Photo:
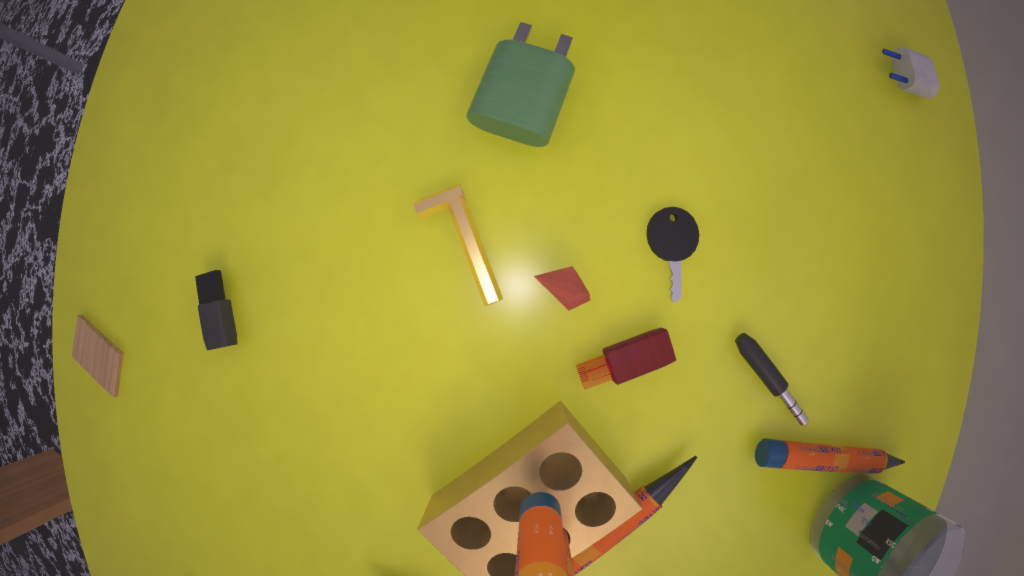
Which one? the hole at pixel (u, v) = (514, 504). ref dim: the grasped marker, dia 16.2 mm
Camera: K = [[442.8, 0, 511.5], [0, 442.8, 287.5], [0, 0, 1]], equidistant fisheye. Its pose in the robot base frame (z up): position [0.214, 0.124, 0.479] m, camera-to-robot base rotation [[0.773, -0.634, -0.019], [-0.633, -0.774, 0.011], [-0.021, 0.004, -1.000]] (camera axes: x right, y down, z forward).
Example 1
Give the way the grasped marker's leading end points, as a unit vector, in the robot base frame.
[0.01, -0.04, -1.00]
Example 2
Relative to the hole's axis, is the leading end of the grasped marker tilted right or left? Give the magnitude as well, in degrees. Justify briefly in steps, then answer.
Leading end at [540, 508]
30 mm back along its center line: [540, 546]
If it were straight, that would be at [543, 548]
The difference has a component of 2.5 px left
At about 2.94 px/mm, that's 2.5 / 2.94 = 0.9 mm
Its tail end leans asin(0.9 / 30) = 2° that way, so its leading end points right
Answer: Right, 2 degrees
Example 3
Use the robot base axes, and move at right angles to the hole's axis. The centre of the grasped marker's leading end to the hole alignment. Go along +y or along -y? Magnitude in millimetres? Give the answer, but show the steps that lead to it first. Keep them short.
Move right ≈ -10.7 mm, along [0.79, -0.61, 0.00]
Move to the far side ≈ 6.0 mm, along [-0.61, -0.79, 0.00]
y: -10.7 × -0.61 + 6.0 × -0.79 = 1.8 mm
Answer: +y, 1.8 mm
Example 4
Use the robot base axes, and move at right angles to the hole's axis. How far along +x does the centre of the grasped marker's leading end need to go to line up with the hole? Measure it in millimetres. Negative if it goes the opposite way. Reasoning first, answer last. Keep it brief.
Move right ≈ -10.7 mm, along [0.79, -0.61, 0.00]
Move to the far side ≈ 6.0 mm, along [-0.61, -0.79, 0.00]
x: -10.7 × 0.79 + 6.0 × -0.61 = -12.1 mm
Answer: -12.1
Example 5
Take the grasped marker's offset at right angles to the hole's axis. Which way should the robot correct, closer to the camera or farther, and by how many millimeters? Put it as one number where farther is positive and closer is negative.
+6.0 mm
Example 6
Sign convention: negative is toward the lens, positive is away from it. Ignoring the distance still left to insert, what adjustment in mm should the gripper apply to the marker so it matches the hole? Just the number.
6.0
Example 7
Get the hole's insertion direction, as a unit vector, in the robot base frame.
[0.00, 0.00, -1.00]
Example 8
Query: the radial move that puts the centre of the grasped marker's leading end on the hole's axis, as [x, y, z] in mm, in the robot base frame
[-12.1, 1.8, 0.0]
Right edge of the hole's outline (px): [535, 504]
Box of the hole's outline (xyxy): [493, 486, 535, 522]
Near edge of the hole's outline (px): [514, 486]
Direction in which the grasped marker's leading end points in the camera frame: [0.05, 0.02, 1.00]
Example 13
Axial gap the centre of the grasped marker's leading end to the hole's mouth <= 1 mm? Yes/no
No
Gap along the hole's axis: 15.1 mm
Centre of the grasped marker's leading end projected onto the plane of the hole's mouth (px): [539, 492]
